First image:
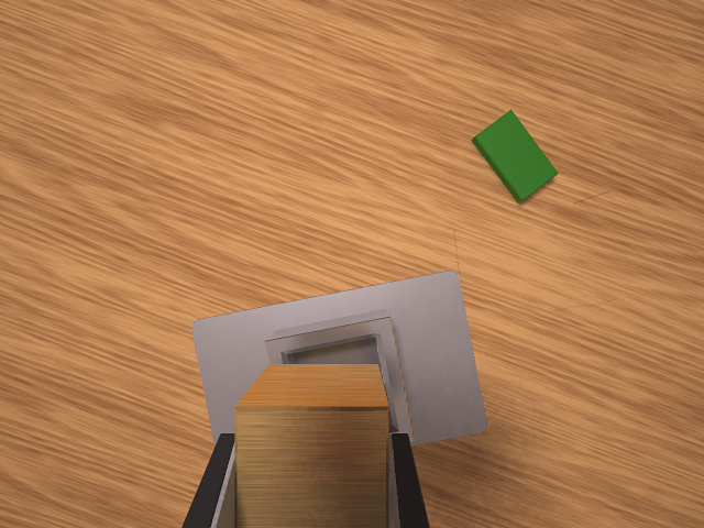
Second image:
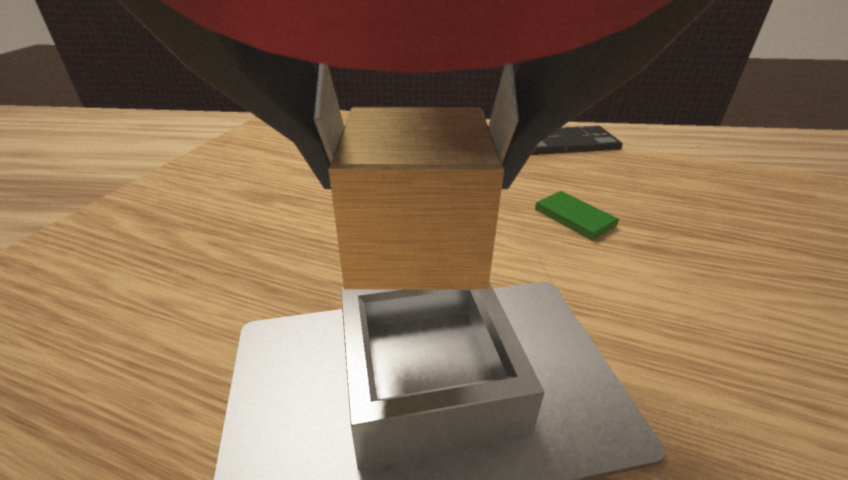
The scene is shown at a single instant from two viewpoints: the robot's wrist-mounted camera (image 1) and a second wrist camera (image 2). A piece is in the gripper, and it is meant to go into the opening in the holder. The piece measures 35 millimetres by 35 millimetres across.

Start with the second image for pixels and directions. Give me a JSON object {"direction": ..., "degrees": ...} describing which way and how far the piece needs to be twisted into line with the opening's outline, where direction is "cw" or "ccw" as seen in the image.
{"direction": "ccw", "degrees": 11}

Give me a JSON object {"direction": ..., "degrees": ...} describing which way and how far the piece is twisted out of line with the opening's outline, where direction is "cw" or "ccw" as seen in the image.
{"direction": "cw", "degrees": 11}

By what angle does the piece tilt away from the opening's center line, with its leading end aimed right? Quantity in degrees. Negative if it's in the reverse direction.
0

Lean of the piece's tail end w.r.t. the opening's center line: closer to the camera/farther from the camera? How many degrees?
0 degrees

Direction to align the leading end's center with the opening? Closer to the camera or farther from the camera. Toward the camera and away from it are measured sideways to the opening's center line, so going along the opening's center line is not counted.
Closer

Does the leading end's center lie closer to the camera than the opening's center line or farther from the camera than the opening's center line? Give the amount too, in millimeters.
Farther, 3 mm
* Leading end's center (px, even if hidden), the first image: (323, 417)
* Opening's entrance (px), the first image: (339, 391)
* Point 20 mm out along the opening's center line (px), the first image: (337, 412)
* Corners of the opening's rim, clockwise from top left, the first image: (286, 355), (376, 338), (393, 427), (303, 445)
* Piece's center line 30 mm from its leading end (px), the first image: (313, 474)
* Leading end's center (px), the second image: (416, 248)
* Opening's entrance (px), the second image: (429, 332)
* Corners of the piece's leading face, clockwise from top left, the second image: (362, 215), (470, 215), (484, 289), (347, 289)
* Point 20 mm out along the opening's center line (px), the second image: (430, 284)
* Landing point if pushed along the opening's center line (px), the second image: (416, 324)
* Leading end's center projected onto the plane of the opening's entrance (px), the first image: (329, 384)
